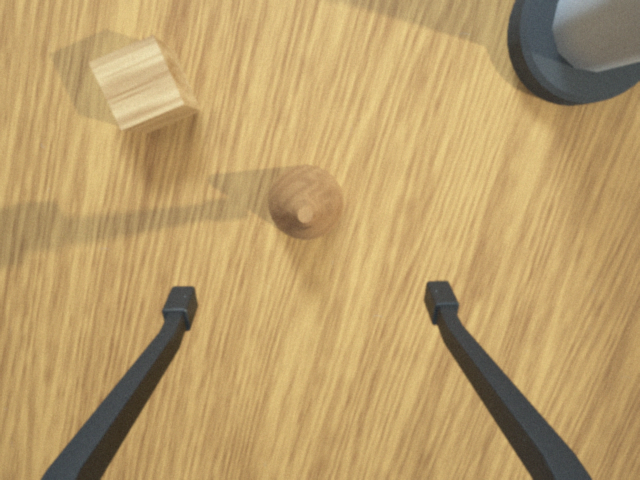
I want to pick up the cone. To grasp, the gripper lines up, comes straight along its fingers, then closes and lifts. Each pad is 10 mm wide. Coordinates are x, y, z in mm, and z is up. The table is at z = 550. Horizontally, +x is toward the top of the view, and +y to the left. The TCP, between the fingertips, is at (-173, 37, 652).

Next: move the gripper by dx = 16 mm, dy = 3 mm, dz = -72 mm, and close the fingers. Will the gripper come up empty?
Yes.

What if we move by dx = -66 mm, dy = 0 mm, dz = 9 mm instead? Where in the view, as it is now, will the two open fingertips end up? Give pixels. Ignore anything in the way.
(199, 440) and (423, 434)

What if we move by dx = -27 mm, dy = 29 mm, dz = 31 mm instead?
(106, 388) and (369, 382)

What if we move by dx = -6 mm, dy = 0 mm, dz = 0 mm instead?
(197, 308) and (423, 303)
